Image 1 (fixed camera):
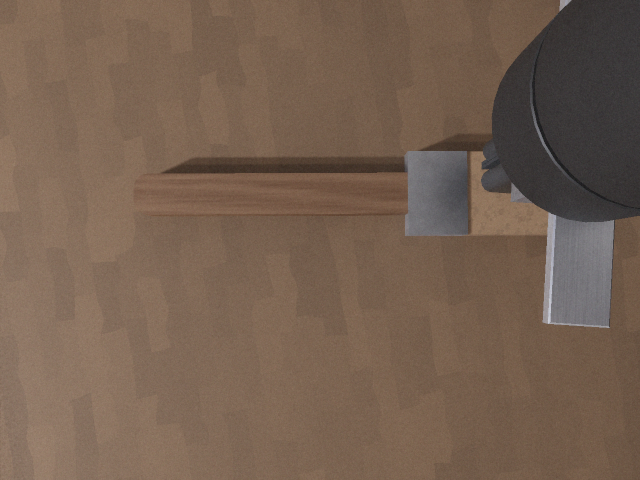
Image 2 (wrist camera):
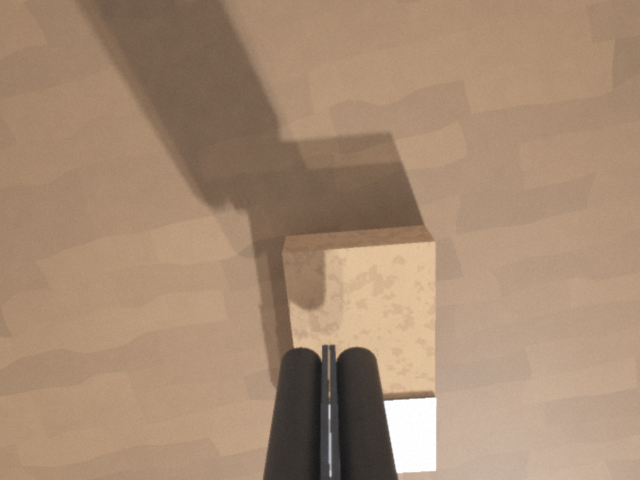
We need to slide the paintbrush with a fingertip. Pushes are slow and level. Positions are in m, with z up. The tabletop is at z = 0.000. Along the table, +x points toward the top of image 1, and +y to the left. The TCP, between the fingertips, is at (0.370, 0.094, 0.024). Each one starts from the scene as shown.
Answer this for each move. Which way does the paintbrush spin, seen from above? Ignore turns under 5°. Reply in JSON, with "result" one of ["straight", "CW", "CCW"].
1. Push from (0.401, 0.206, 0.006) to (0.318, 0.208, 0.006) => {"result": "CCW"}
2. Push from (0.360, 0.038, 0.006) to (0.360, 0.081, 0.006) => {"result": "straight"}
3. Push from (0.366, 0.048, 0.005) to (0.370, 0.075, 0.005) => {"result": "straight"}
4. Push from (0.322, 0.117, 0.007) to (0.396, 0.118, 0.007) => {"result": "CCW"}
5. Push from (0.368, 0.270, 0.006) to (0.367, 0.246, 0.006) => {"result": "straight"}
